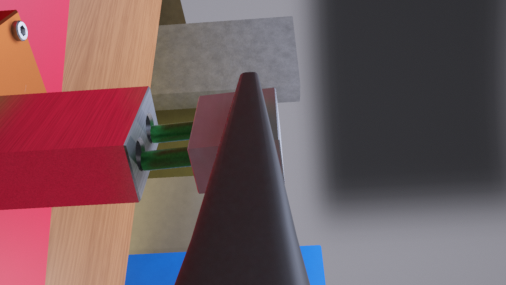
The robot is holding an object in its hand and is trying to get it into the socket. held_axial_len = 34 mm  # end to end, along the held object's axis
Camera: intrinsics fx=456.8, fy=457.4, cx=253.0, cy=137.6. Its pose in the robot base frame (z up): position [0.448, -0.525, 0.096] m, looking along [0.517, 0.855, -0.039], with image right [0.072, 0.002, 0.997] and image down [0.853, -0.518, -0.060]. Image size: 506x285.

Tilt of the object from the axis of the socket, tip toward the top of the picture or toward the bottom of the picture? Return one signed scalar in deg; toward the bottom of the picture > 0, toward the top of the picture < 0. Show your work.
Tip at (148, 147)
30 mm back along its center line: (265, 134)
If it were straight, that would be at (266, 140)
The difference has a component of 5.3 px toward the top of the picture
At about 4.0 px/mm, that's 5.3 / 4.0 = 1.3 mm
Its back end leans asin(1.3 / 30) = 2° that way, so its tip points toward the bottom of the picture
Answer: 2

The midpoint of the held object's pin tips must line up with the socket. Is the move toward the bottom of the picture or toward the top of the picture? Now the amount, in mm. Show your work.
Tip at (148, 147), socket at (145, 140)
Gap along the axis ≈ 0.3 mm
Pushed straight in, it lands at (147, 147)
Its miss has a component of 7.1 px toward the bottom of the picture
Scale that way ≈ 3.96 px/mm
Offset = 7.1 / 3.96 = 1.8 mm
Answer: up, 1.8 mm

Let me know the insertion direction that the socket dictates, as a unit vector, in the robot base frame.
[0.00, 0.00, -1.00]

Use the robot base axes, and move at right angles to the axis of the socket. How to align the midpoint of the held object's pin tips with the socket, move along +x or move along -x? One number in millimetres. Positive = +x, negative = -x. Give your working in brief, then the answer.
Move toward the bottom of the picture ≈ -1.8 mm, along [0.86, -0.52, 0.00]
Move to the far side ≈ -1.2 mm, along [0.52, 0.86, 0.00]
x: -1.8 × 0.86 + -1.2 × 0.52 = -2.2 mm
Answer: -2.2

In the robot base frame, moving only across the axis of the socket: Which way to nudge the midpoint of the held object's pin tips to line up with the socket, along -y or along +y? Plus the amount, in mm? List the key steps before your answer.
Move toward the bottom of the picture ≈ -1.8 mm, along [0.86, -0.52, 0.00]
Move to the far side ≈ -1.2 mm, along [0.52, 0.86, 0.00]
y: -1.8 × -0.52 + -1.2 × 0.86 = -0.1 mm
Answer: -y, 0.1 mm

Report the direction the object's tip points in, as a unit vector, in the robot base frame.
[0.06, 0.01, -1.00]

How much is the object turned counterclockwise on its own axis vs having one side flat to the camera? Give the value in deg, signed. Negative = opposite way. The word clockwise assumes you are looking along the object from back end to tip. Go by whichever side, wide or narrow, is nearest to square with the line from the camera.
33

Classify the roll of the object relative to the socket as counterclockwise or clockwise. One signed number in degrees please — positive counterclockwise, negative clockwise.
0

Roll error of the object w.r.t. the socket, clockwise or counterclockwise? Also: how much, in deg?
0 degrees

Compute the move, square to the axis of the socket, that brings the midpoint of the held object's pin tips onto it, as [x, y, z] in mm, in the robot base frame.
[-2.2, -0.1, 0.0]

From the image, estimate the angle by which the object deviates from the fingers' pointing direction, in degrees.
90 degrees

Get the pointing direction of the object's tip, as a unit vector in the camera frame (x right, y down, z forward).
[-0.99, 0.10, 0.07]

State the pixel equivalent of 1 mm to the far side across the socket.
1.1

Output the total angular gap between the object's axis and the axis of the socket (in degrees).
3 degrees
